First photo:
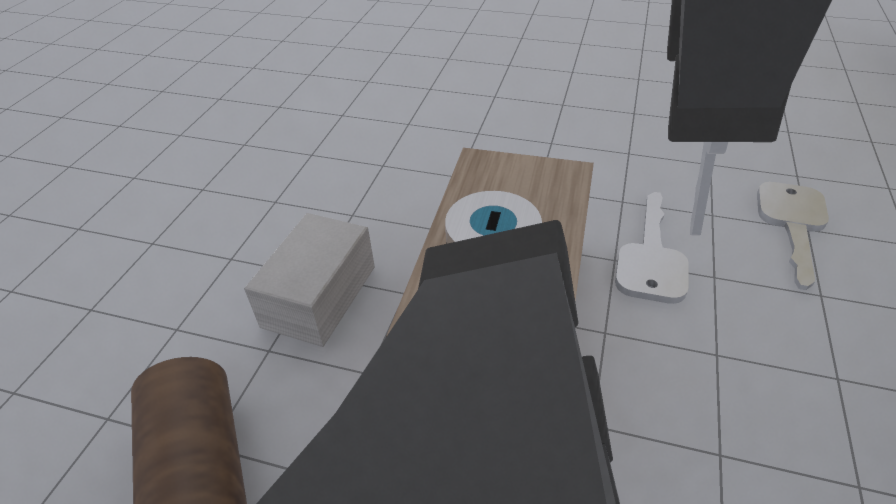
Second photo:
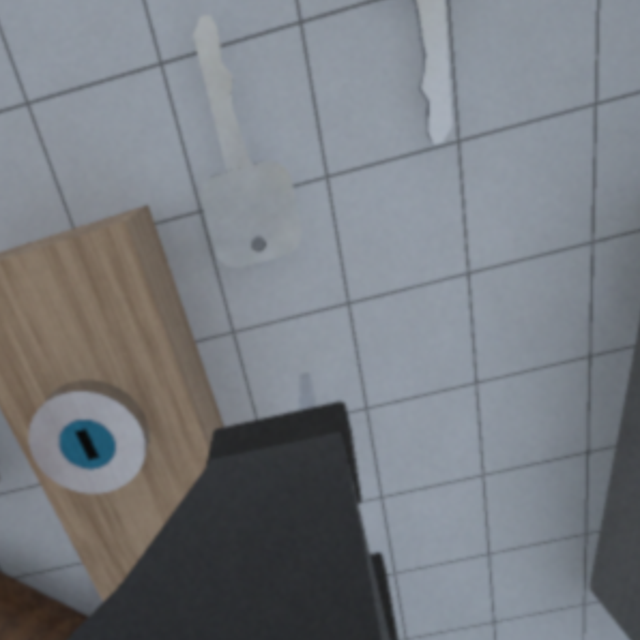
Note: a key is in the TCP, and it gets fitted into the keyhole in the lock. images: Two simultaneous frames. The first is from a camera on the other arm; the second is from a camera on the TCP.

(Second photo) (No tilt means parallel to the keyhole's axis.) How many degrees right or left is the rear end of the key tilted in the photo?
4° left.

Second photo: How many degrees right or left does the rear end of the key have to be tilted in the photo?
4° right.

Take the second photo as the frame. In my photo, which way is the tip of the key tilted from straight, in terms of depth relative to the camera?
Toward the camera

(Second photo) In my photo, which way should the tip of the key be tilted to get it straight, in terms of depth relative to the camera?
Away from the camera

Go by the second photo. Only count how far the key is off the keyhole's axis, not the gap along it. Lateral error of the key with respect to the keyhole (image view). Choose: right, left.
Right

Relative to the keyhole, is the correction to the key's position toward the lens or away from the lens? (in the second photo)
Away from the lens
